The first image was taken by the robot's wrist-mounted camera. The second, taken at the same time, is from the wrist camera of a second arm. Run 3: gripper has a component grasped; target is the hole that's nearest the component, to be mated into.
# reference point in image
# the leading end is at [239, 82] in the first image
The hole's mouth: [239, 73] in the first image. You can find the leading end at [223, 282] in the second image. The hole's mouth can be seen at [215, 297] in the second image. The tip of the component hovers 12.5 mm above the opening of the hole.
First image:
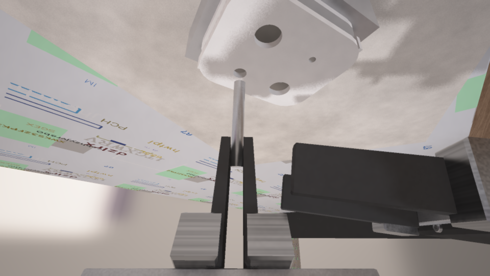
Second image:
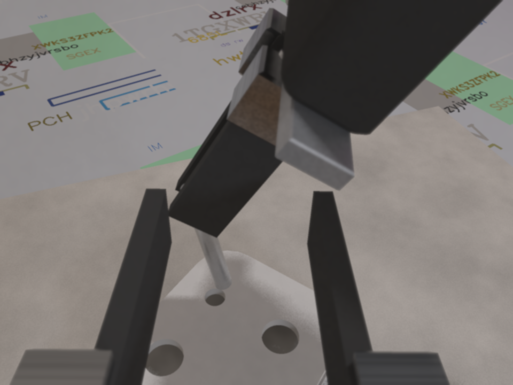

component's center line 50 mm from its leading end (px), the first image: [237, 153]
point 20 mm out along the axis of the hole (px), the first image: [239, 95]
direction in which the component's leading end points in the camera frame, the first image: [0.03, -0.97, 0.24]
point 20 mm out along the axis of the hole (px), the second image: [213, 271]
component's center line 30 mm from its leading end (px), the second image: [208, 238]
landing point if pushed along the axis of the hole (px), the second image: [223, 298]
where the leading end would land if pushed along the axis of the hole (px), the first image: [240, 69]

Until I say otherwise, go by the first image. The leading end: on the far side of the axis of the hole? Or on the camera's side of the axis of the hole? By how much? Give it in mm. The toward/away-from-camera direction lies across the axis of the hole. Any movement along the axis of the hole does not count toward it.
camera's side, 4 mm

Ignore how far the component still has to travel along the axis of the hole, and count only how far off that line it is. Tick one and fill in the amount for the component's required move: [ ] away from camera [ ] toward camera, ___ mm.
Away from camera, 4 mm

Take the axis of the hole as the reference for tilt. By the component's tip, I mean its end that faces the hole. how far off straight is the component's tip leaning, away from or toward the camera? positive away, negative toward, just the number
-11°

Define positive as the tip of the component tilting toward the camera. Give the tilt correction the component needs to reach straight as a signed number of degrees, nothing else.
-11
